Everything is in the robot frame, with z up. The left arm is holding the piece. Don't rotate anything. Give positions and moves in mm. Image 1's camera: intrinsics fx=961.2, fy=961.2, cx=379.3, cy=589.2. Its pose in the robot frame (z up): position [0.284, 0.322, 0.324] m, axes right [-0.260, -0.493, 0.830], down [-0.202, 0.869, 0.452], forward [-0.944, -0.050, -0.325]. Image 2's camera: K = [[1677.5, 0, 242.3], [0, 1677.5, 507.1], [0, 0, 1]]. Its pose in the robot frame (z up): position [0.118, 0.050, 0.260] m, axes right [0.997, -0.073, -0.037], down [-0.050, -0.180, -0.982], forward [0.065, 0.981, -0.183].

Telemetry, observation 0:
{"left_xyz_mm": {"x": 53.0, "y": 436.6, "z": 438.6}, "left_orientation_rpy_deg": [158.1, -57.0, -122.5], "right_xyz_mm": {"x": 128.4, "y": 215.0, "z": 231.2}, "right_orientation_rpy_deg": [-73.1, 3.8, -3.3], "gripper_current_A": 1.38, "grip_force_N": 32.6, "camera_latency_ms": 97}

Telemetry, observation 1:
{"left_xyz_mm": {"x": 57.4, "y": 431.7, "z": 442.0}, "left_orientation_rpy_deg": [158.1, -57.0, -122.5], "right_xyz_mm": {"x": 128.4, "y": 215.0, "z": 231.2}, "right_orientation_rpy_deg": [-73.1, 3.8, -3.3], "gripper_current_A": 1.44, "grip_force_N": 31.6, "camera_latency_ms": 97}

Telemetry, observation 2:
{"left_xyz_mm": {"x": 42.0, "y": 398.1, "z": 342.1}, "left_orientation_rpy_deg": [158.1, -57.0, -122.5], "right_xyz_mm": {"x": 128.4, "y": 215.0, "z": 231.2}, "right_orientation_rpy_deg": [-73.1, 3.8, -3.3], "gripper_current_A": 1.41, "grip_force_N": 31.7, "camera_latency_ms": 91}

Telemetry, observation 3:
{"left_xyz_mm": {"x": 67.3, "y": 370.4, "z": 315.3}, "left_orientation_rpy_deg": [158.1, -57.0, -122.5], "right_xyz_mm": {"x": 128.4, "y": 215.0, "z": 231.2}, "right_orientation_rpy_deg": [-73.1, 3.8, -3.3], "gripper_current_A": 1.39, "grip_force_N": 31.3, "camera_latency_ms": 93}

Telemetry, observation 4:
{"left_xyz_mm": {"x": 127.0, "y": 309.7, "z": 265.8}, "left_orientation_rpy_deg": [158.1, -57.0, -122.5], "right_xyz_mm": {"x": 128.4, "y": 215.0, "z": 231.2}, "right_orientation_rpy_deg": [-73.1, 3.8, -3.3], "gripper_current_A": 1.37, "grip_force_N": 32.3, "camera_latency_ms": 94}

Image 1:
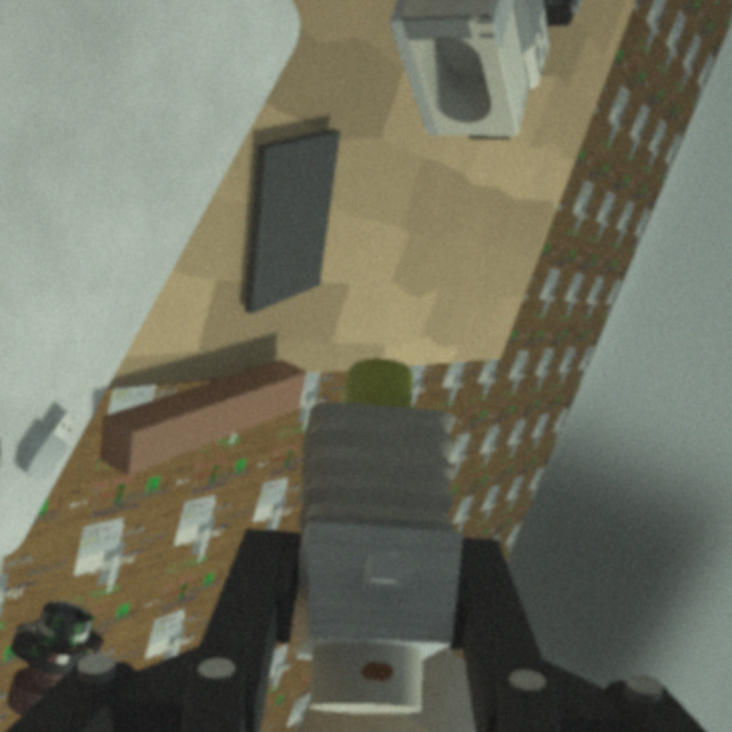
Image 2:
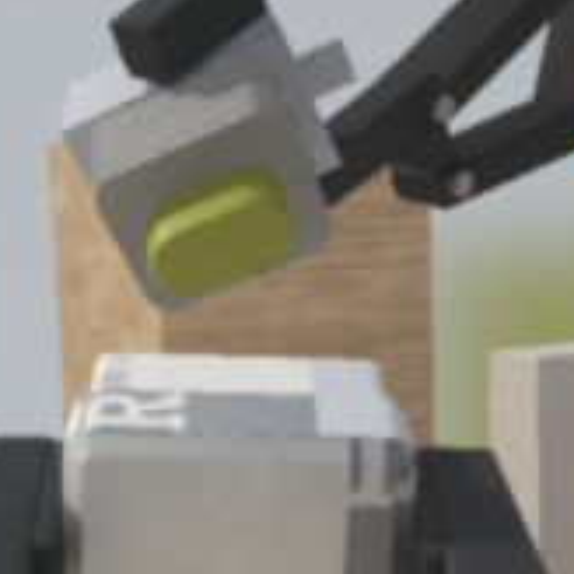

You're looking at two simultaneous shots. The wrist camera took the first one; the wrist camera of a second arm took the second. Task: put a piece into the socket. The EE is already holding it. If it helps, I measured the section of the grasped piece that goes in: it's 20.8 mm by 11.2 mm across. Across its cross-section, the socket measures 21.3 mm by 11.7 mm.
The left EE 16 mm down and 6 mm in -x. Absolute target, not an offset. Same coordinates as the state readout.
{"x": 121.0, "y": 309.7, "z": 249.8}
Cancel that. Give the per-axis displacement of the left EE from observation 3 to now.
{"x": 59.7, "y": -60.7, "z": -49.5}
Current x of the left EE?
127.0
